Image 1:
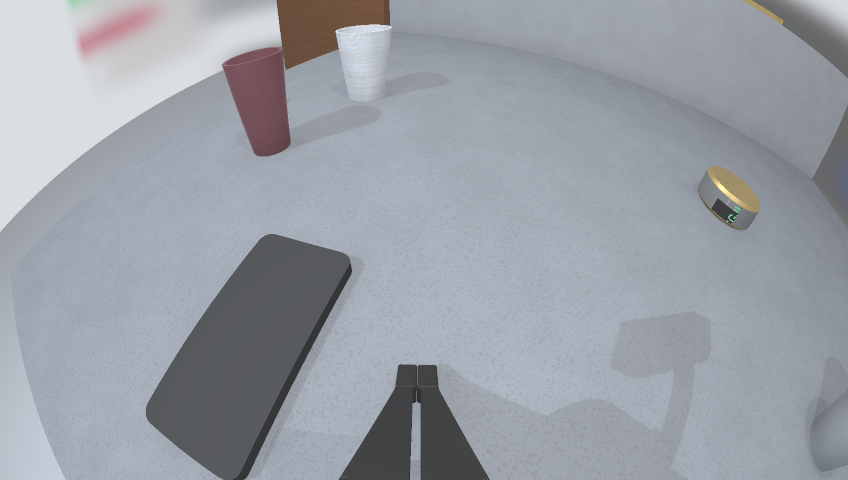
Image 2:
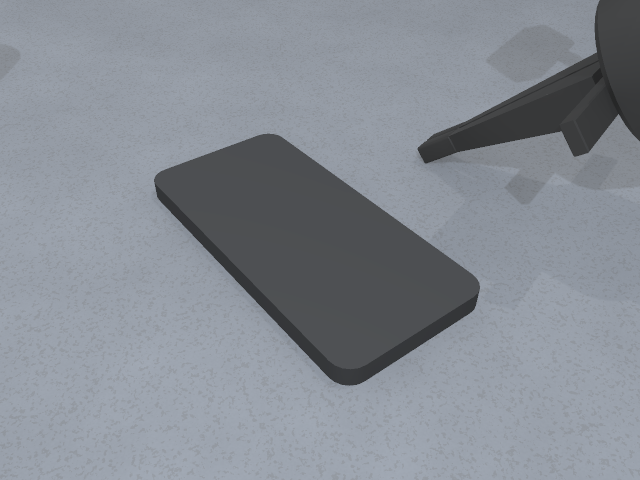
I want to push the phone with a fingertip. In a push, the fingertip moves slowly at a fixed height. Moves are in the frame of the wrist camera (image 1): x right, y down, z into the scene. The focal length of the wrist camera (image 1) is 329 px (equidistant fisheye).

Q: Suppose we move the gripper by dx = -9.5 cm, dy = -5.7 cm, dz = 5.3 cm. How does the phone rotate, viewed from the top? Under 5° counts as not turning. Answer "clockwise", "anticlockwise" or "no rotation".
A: anticlockwise

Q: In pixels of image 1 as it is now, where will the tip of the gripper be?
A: (280, 255)

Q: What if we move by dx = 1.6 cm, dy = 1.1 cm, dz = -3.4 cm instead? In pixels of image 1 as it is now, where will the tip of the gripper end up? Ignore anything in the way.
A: (452, 424)
